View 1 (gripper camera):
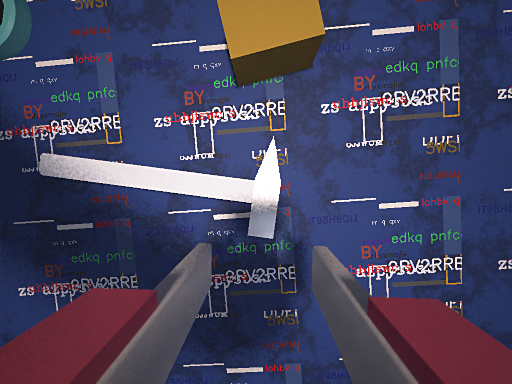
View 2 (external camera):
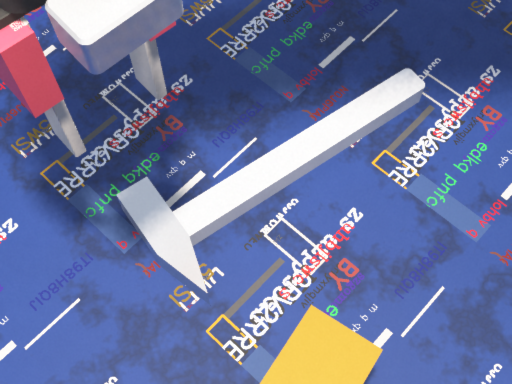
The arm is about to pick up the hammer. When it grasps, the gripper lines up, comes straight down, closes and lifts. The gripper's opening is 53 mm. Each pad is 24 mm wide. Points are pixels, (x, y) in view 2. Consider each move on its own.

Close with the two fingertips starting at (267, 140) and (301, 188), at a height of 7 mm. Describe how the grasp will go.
It swings in the fingers, since they grip too far from its center of mass.

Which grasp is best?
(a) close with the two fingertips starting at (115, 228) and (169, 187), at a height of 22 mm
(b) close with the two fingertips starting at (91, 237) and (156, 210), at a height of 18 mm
(a)

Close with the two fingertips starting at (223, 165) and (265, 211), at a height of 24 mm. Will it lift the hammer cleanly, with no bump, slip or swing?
No.

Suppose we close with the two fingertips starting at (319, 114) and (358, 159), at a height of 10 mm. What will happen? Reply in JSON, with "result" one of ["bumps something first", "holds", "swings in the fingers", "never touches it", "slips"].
{"result": "swings in the fingers"}

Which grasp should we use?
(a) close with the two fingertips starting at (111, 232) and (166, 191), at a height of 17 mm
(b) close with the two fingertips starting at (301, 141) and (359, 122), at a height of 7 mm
(a)

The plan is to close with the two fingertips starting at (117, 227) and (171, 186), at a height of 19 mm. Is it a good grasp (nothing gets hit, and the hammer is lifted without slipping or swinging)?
Yes.
